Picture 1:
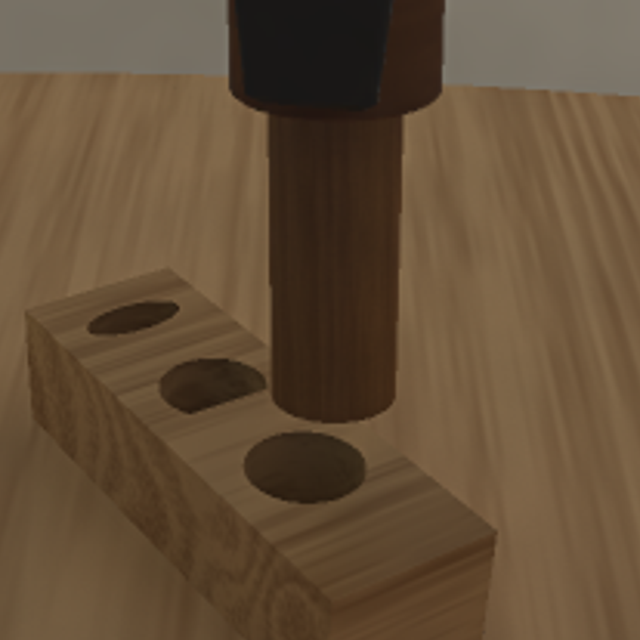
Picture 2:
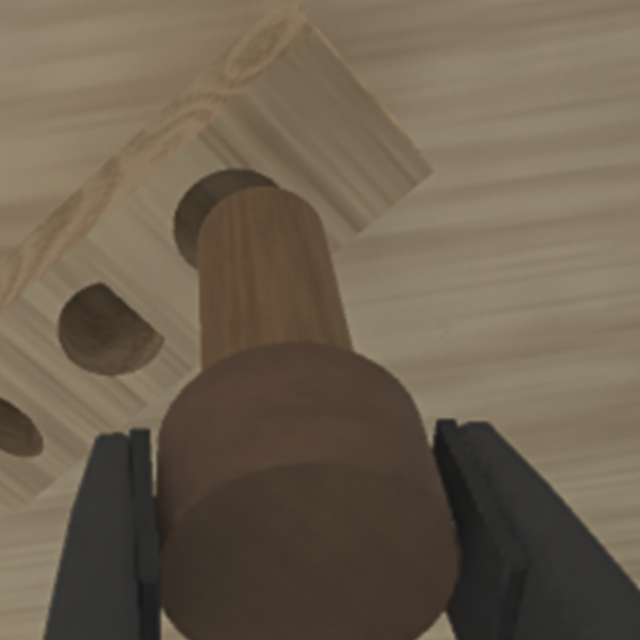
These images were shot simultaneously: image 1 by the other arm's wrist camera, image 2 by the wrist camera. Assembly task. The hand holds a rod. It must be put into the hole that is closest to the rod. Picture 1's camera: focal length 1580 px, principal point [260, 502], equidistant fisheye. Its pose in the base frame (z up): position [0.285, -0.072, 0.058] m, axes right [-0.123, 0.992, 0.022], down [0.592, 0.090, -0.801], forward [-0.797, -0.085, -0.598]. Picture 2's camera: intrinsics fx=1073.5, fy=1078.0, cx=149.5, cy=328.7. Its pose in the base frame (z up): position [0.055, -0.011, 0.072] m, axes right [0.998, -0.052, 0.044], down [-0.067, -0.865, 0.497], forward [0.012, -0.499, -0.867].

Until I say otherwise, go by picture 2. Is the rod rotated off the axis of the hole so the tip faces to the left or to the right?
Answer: right
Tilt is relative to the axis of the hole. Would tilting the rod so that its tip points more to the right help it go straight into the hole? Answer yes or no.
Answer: no
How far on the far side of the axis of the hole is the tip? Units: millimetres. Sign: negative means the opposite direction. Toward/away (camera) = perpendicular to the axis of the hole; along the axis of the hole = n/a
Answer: -3
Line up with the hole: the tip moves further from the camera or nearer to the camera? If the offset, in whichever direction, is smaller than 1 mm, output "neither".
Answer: further
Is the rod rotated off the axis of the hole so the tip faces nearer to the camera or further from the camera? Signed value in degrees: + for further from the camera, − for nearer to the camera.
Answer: -1
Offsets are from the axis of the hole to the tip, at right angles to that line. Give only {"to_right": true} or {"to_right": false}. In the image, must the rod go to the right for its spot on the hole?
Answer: {"to_right": false}
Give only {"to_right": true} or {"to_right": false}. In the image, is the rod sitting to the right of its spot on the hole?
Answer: {"to_right": true}
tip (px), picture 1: [333, 392]
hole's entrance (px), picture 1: [305, 466]
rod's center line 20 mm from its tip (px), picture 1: [334, 277]
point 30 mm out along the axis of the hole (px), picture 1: [312, 308]
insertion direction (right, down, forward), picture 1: [-0.02, 0.80, 0.60]
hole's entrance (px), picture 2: [233, 225]
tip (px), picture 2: [261, 244]
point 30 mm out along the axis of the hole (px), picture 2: [256, 311]
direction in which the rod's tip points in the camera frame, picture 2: [0.02, -0.54, 0.84]
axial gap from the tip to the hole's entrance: 17 mm
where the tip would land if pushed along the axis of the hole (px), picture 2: [248, 202]
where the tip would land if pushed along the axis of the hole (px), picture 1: [328, 477]
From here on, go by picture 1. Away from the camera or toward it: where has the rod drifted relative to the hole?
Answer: Toward it
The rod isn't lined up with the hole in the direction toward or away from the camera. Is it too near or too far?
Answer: Too near
